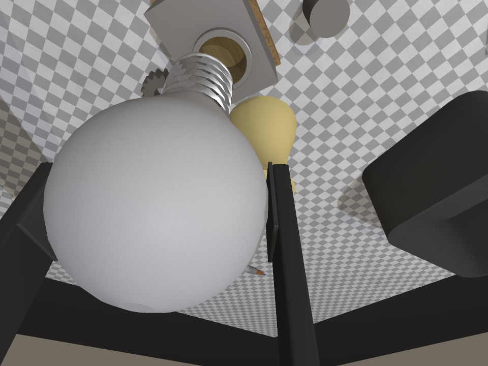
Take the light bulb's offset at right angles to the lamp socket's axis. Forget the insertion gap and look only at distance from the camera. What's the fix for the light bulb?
Move it away from the camera.
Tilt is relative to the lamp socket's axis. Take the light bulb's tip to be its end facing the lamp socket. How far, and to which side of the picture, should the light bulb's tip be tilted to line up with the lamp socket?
3° to the left
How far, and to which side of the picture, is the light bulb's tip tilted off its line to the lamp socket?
3° to the right
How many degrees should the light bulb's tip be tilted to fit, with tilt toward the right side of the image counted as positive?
-3°
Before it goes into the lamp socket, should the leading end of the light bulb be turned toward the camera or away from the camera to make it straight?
away
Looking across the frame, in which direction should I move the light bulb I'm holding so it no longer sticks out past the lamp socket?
To the right.
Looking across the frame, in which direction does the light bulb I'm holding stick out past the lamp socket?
To the left.
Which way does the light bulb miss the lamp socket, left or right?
left
